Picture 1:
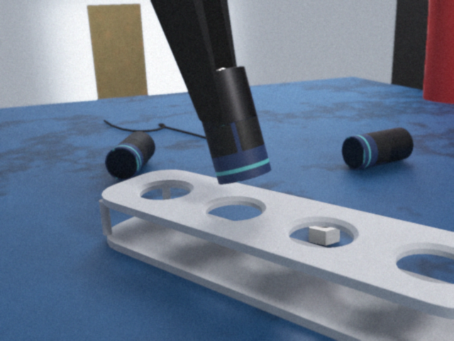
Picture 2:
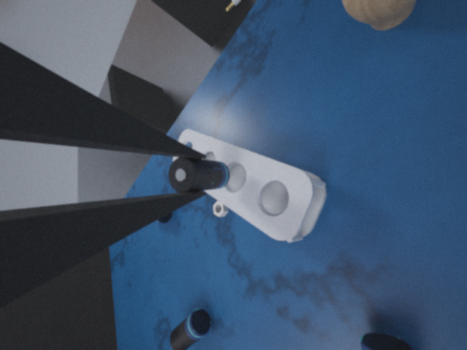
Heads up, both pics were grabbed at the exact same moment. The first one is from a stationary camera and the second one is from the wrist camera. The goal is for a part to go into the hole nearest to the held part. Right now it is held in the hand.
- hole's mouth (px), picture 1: (233, 207)
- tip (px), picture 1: (245, 177)
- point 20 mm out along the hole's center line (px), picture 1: (232, 168)
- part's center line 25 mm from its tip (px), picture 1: (231, 125)
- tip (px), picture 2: (217, 174)
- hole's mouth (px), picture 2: (234, 176)
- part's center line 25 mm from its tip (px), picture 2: (202, 174)
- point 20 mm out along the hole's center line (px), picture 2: (219, 174)
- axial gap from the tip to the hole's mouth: 16.1 mm
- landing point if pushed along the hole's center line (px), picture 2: (229, 177)
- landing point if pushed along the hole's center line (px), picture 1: (245, 208)
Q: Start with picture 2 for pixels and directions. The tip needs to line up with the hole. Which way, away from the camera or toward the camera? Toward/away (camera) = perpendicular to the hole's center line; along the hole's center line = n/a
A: toward
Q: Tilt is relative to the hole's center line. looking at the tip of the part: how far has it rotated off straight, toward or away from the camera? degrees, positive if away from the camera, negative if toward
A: +17°
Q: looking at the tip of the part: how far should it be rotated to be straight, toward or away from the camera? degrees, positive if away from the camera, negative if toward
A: -17°
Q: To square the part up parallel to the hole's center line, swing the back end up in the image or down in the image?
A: up
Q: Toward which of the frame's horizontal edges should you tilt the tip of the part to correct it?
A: Toward the bottom edge
